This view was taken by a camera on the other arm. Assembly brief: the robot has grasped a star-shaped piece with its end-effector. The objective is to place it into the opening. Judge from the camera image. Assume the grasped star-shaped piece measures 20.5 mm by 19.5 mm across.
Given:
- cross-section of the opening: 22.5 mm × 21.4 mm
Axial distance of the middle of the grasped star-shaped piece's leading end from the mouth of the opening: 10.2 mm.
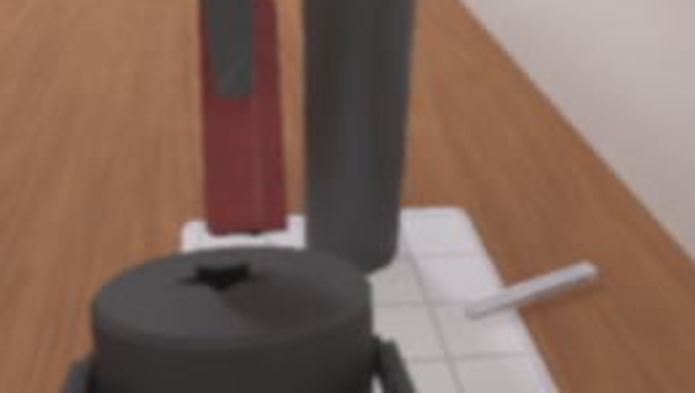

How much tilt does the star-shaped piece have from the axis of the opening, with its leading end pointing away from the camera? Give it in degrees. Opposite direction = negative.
-22
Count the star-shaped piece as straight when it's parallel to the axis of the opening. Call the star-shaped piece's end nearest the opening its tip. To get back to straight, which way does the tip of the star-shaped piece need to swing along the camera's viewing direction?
Away from the camera
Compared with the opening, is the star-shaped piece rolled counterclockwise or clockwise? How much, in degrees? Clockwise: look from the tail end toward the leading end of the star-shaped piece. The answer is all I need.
Counterclockwise, 16°
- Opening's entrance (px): [222, 275]
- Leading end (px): [243, 233]
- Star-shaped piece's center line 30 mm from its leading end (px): [238, 112]
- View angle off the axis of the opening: 71°
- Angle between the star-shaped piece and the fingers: 22°
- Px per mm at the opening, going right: 4.1
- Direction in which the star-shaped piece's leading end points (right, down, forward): [0.04, 0.98, -0.18]
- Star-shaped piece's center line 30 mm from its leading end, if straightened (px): [235, 109]
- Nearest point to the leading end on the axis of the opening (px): [219, 235]
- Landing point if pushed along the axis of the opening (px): [246, 274]
